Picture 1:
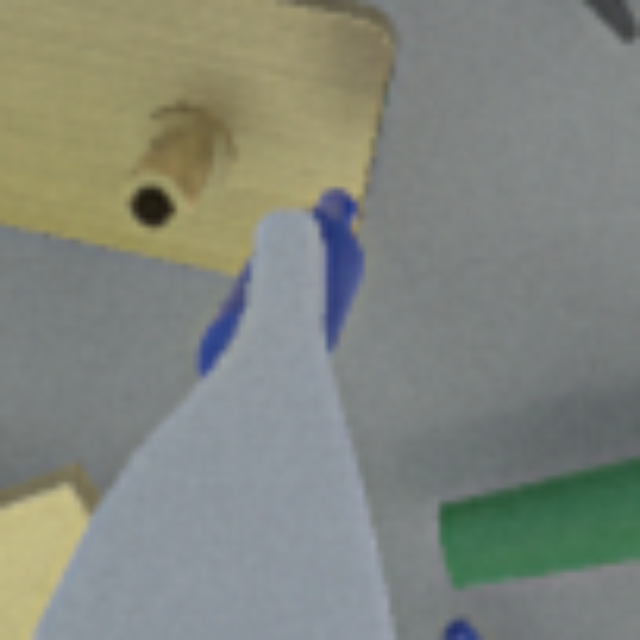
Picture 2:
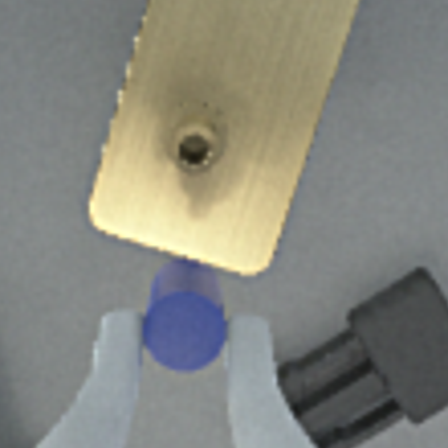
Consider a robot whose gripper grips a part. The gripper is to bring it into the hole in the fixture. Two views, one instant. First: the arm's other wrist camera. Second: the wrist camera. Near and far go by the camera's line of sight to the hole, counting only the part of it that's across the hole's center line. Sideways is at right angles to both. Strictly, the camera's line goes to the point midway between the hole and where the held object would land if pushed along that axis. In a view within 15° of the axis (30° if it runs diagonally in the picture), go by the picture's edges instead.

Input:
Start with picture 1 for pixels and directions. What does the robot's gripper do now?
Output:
Tilt the part's tail end 3.8 degrees right, pivoting on its tip. Shift the part 18.8 mm left and 9.5 mm away from the camera. Then guide it straight in.
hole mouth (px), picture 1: (151, 207)
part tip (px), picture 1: (337, 206)
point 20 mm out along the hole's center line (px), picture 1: (107, 280)
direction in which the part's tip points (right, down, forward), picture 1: [0.20, -0.47, 0.86]
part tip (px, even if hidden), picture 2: (186, 272)
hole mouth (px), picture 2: (194, 149)
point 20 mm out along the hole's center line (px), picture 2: (193, 169)
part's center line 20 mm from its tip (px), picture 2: (185, 299)
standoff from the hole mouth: 0.3 mm
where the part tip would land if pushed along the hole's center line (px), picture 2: (187, 272)
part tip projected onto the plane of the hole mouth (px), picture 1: (338, 205)

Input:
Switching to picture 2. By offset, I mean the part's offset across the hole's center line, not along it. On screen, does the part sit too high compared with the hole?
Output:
No
